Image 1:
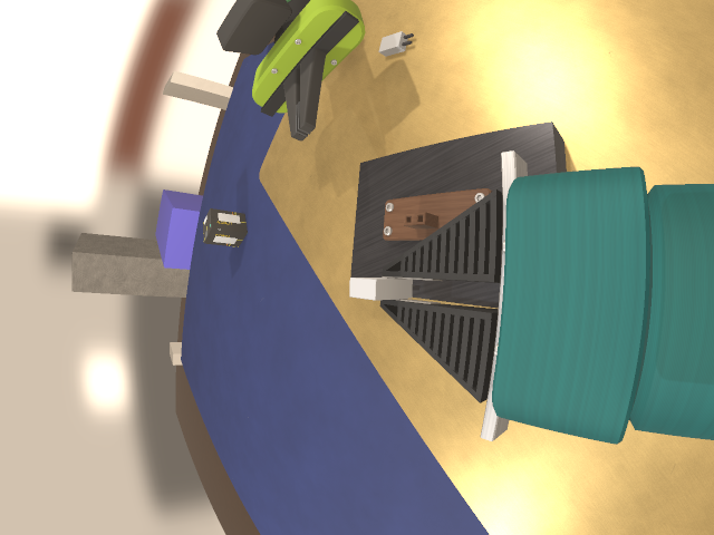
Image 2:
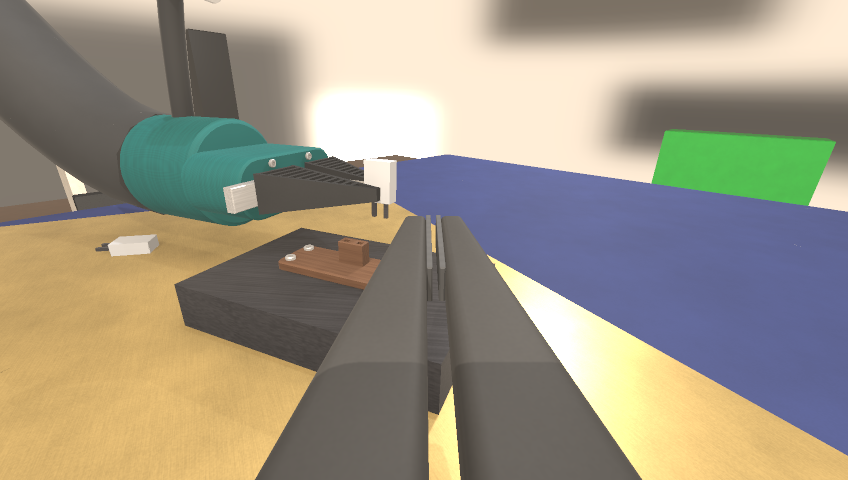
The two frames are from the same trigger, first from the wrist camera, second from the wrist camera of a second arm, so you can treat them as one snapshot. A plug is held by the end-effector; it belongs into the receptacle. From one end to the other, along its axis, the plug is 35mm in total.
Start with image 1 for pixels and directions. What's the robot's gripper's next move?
Tilt the plug's back end 3° toward the top of the picture, pivoting on its leading end. Move the plug 35.4 mm toward the top of the picture and 8.1 mm further from the camera. Then slide it straight in.

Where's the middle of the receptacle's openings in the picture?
(414, 219)

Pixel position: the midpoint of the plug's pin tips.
(411, 287)

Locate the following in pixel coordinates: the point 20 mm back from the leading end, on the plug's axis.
(384, 287)

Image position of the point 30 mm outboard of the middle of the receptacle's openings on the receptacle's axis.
(374, 207)

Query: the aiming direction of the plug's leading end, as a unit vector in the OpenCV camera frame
[0.75, 0.02, 0.66]

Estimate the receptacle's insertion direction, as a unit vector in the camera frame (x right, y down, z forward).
[0.75, 0.07, 0.66]

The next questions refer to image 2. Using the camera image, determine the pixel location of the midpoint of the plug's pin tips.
(380, 217)

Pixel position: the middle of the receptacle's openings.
(353, 241)

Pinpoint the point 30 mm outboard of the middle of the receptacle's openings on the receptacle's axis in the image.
(350, 185)

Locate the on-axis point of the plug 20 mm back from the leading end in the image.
(380, 184)

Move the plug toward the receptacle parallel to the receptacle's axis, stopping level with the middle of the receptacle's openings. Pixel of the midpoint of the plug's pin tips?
(380, 220)

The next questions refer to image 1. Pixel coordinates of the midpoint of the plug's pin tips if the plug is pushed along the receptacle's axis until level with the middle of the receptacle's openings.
(414, 287)

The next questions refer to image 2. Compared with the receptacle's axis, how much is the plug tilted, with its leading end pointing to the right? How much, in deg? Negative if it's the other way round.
-1
